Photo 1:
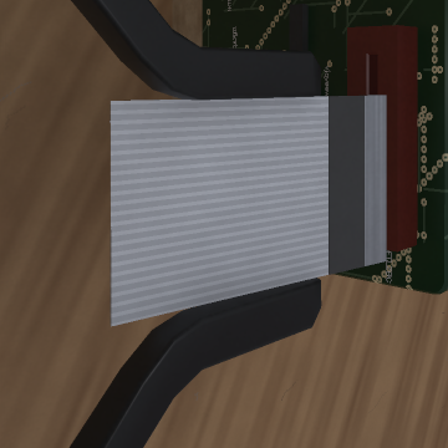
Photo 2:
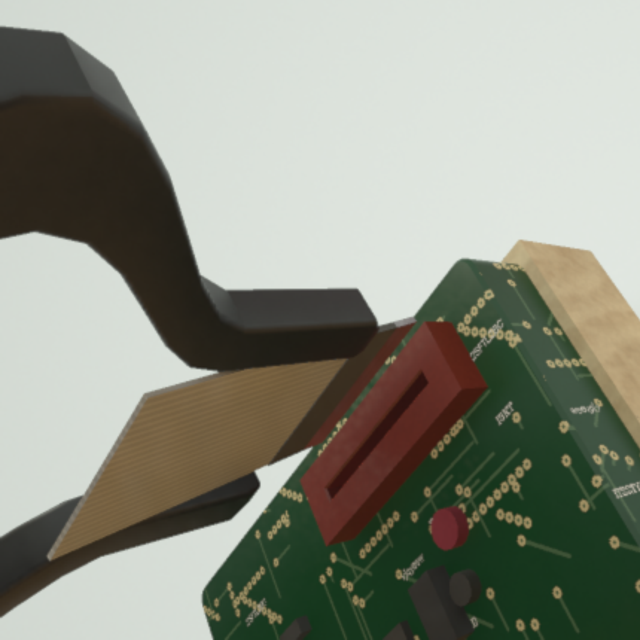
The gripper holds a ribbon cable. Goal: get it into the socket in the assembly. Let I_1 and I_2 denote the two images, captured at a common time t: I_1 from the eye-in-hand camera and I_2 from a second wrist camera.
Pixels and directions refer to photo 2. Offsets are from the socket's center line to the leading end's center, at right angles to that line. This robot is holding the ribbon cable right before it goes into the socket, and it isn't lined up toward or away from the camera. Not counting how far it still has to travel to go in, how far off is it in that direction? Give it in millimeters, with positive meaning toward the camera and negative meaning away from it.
+2 mm
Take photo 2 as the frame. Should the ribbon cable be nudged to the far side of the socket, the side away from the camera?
Yes
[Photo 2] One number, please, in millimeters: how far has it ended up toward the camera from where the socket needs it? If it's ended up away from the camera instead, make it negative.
+2 mm
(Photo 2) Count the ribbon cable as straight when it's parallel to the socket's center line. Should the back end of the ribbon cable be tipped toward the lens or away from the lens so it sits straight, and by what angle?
Away from the lens, 9°
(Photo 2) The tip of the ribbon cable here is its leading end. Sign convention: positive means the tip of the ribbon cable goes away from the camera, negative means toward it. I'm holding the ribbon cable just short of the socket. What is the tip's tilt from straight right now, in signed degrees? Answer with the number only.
9
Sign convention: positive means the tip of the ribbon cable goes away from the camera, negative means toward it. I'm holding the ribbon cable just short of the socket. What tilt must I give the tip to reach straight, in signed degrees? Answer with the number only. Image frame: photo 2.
-9
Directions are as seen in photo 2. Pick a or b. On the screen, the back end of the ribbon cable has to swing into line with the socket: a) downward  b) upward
b
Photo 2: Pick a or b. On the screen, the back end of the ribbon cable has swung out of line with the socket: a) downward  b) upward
a
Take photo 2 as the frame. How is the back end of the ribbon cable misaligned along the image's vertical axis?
Tilted down
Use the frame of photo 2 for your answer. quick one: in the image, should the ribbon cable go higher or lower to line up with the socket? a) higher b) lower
b
